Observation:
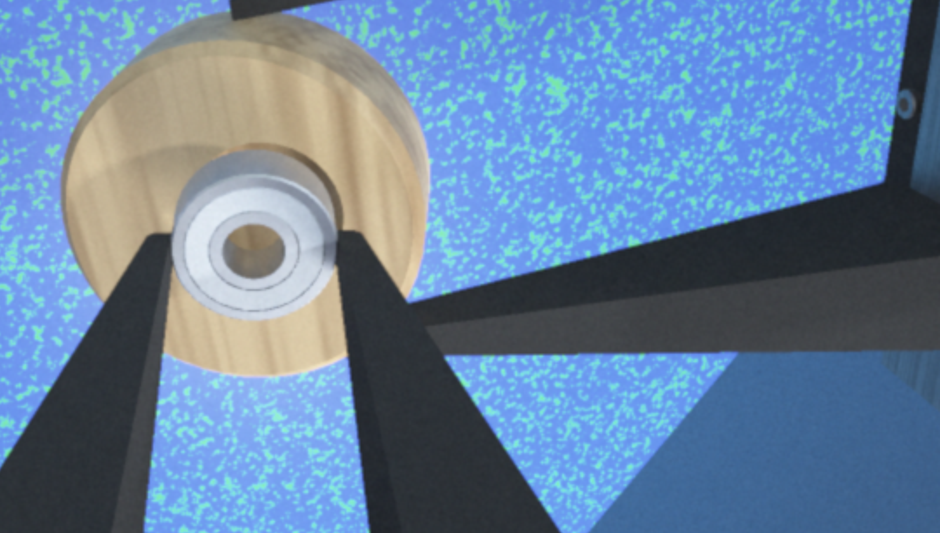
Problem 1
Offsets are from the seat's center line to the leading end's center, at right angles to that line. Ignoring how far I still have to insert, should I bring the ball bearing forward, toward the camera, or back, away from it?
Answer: I should bring it back.
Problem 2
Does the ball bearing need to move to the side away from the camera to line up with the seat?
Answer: Yes
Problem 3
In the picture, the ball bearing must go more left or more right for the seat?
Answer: More right
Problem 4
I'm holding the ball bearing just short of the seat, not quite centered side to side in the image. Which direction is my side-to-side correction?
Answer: Rightward.
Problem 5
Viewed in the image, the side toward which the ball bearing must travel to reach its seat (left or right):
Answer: Right
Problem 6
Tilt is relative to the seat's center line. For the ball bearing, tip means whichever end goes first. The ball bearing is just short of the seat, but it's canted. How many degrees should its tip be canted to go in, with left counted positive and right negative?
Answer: -11°
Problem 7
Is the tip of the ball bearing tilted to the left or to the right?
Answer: The tip is tilted to the left.
